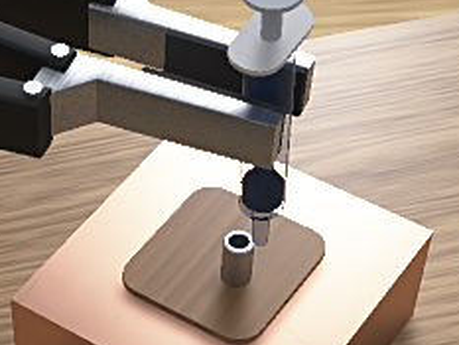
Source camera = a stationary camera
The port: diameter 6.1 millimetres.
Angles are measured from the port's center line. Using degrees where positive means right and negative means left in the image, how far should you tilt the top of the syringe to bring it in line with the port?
2°

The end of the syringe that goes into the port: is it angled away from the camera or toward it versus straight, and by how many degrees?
Away from the camera, 6°

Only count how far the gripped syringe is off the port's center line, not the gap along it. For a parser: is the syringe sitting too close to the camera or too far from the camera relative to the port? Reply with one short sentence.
It is too close to the camera.

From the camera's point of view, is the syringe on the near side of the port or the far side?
The near side.

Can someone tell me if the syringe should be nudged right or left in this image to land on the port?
It should be nudged left.

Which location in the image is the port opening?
(239, 241)

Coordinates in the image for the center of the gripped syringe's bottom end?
(259, 240)

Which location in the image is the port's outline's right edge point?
(249, 242)

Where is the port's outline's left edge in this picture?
(228, 240)

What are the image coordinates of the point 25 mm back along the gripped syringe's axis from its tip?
(263, 182)

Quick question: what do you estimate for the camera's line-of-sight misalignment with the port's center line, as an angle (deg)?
44

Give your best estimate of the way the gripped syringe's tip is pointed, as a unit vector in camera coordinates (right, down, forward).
[0.09, 0.55, 0.83]

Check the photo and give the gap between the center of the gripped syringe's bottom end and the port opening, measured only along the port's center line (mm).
3.2

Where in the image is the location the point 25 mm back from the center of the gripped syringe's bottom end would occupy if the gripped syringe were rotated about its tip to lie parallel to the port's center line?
(266, 175)

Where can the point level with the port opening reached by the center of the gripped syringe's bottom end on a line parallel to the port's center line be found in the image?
(259, 248)
